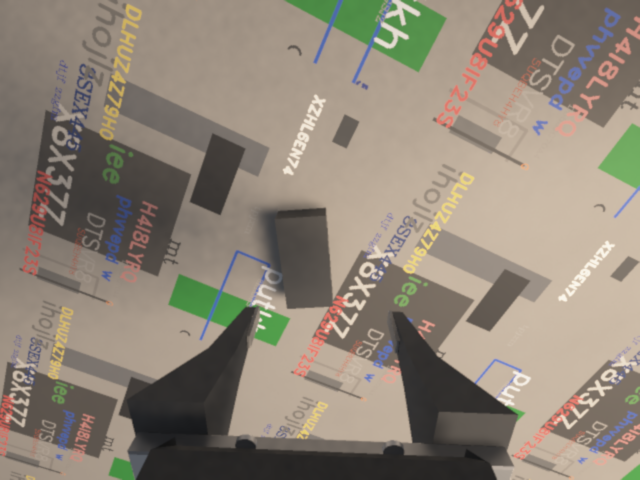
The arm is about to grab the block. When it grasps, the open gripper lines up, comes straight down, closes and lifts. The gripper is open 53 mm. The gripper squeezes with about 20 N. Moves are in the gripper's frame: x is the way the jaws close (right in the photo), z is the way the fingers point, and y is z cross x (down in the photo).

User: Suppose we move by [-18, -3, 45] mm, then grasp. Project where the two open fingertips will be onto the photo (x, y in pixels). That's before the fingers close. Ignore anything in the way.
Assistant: [242, 256] and [342, 259]

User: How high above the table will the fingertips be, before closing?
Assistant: 4 mm

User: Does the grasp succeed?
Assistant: Yes

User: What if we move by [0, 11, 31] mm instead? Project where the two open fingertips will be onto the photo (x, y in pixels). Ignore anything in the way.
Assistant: [271, 294] and [376, 298]

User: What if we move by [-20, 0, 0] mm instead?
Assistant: [211, 310] and [338, 314]

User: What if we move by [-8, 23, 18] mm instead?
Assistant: [252, 329] and [361, 333]

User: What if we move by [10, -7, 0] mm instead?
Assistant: [283, 298] and [413, 302]
